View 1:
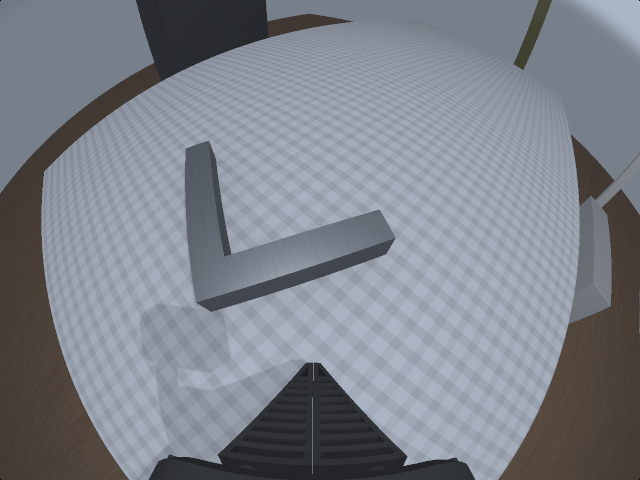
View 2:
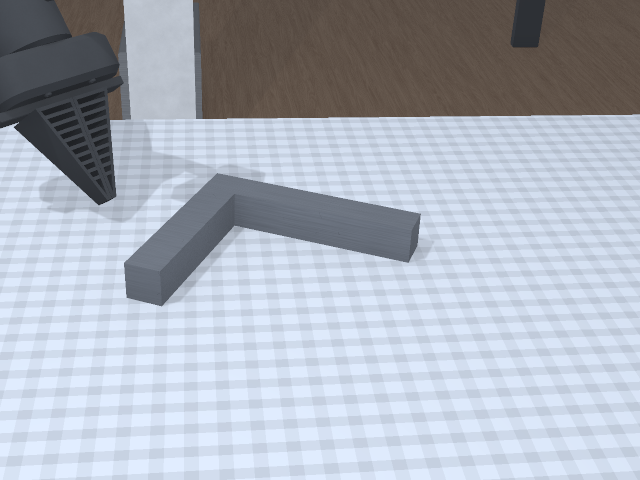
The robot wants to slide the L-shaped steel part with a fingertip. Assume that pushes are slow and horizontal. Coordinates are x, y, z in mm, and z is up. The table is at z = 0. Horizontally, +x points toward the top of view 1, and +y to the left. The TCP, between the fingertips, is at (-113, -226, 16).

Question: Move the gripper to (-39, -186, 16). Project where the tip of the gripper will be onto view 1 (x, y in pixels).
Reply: (250, 247)

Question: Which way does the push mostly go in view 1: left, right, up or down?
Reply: up

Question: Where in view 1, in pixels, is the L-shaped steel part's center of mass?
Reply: (244, 228)

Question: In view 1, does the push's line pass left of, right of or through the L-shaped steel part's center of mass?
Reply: Through it

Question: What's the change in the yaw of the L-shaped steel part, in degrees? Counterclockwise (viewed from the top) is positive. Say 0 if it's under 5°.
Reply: 0

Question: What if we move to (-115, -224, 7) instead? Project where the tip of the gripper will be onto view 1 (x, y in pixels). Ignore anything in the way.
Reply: (309, 375)
